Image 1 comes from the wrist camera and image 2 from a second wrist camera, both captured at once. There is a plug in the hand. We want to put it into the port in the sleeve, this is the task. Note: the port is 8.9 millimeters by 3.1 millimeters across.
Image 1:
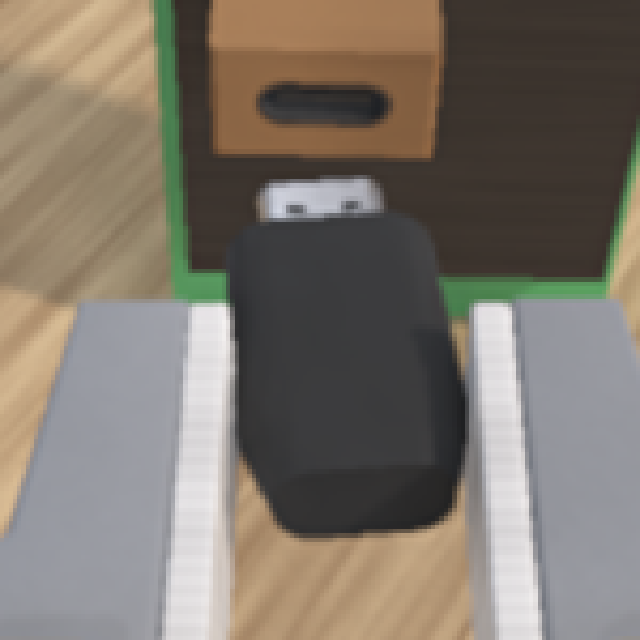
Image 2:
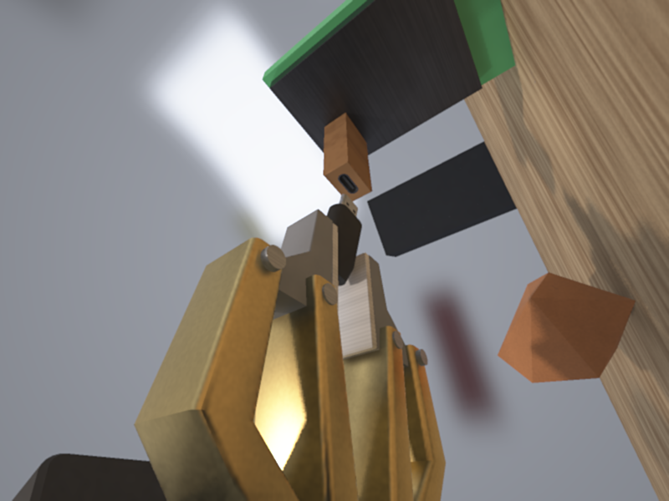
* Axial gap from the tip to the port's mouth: 9.4 mm
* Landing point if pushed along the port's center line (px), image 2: [348, 184]
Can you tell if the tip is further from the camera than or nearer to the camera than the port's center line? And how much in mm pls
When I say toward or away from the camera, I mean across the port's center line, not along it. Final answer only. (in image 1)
0.0 mm
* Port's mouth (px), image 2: [348, 184]
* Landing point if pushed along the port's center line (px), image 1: [320, 105]
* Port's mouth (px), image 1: [324, 104]
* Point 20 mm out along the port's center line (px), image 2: [350, 224]
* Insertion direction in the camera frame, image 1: [0.00, -0.77, 0.64]
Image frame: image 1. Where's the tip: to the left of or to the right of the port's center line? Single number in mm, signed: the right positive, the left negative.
-0.3
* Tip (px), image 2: [349, 202]
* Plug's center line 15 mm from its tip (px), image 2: [341, 235]
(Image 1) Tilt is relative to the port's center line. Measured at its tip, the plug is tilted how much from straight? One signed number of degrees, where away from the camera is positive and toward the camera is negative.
+11°
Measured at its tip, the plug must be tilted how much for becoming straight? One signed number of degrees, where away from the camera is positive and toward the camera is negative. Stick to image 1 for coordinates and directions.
-11°
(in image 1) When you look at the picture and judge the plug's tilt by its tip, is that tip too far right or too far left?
The tip is too far left.
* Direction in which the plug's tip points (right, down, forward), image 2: [0.20, -0.78, 0.60]
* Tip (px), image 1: [319, 196]
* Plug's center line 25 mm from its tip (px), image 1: [356, 440]
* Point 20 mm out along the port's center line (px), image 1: [322, 310]
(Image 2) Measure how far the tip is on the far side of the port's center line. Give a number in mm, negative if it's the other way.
0.2
